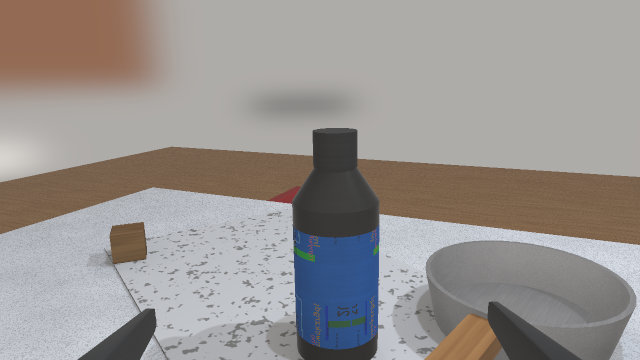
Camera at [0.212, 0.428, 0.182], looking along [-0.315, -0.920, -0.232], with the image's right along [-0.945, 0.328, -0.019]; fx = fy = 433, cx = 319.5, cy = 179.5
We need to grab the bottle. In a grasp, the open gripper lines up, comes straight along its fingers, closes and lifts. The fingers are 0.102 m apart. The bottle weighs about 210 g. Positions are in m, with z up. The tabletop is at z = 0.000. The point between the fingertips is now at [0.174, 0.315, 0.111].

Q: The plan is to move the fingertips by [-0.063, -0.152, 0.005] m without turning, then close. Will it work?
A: Yes.

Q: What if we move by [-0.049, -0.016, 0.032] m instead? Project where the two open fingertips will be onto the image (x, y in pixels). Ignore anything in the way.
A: [291, 189] and [574, 183]

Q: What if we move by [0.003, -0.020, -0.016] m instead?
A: [151, 329] and [438, 323]

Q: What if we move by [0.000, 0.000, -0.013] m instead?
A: [160, 355] and [484, 349]

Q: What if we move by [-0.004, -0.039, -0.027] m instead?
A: [175, 326] and [425, 321]

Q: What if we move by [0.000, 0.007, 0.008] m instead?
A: [152, 302] and [505, 295]

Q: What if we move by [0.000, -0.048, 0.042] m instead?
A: [146, 157] and [410, 152]
